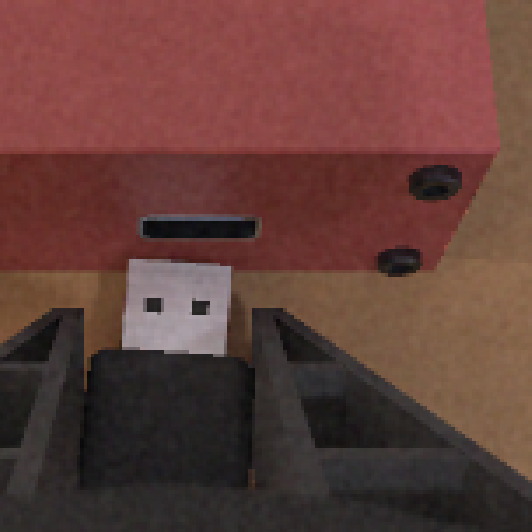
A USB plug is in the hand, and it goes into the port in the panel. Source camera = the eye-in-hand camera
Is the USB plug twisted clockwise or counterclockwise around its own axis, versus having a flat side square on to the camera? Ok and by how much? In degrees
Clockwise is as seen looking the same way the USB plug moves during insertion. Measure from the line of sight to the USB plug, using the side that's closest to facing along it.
Counterclockwise, 1°

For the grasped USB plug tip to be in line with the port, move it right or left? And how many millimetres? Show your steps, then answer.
Tip at [180, 267], port at [200, 227]
Gap along the axis ≈ 2.8 mm
Pushed straight in, it lands at [180, 246]
Its miss has a component of 19.9 px left
Scale that way ≈ 8.65 px/mm
Offset = 19.9 / 8.65 = 2.3 mm
=> Right, 2.3 mm

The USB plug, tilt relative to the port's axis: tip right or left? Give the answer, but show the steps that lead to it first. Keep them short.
Tip at [180, 267]
20 mm back along its center line: [167, 433]
If it were straight, that would be at [181, 434]
The difference has a component of 13.5 px left
At about 9.02 px/mm, that's 13.5 / 9.02 = 1.5 mm
Its back end leans asin(1.5 / 20) = 4° that way, so its tip points right
=> Right

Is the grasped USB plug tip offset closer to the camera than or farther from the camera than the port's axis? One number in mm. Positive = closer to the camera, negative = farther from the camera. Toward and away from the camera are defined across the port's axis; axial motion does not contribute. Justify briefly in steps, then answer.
Tip at [180, 267], port at [200, 227]
Gap along the axis ≈ 2.8 mm
Pushed straight in, it lands at [180, 246]
Its miss has a component of 18.4 px farther from the camera
Scale that way ≈ 3.5 px/mm
Offset = 18.4 / 3.5 = 5.3 mm
=> -5.3
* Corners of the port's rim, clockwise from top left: [143, 218], [258, 218], [255, 237], [144, 237]
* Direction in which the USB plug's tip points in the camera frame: [0.08, -0.93, 0.37]
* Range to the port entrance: 14.0 cm
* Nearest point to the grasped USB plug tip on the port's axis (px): [200, 250]
